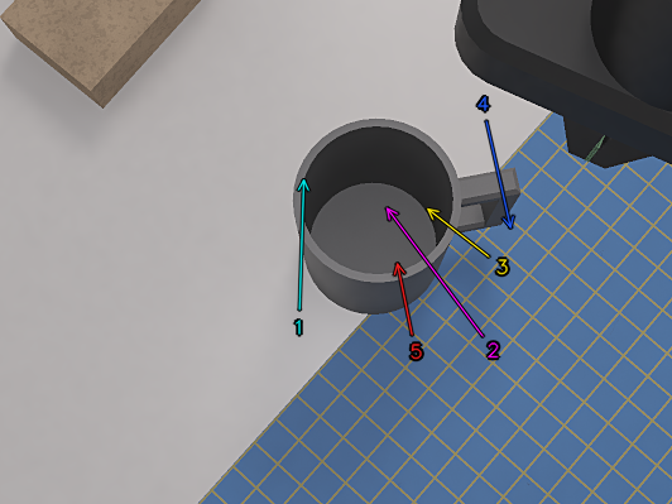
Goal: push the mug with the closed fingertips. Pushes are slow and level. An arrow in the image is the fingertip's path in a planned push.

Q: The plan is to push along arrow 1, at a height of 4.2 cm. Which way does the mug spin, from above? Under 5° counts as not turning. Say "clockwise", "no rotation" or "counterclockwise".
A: clockwise
